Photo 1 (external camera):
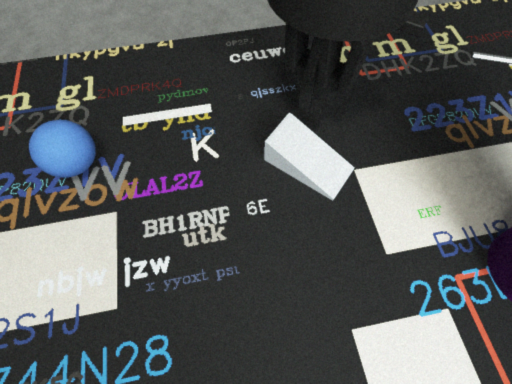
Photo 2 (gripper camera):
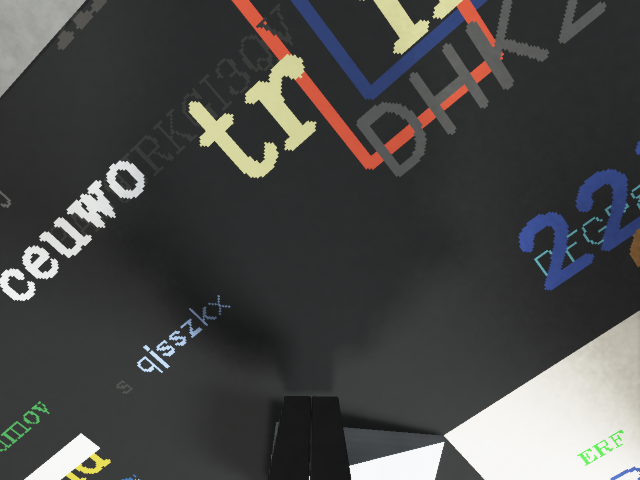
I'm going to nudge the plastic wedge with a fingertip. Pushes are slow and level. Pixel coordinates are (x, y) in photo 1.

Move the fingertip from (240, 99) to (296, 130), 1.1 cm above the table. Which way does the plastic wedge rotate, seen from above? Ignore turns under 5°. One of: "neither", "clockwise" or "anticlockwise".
clockwise
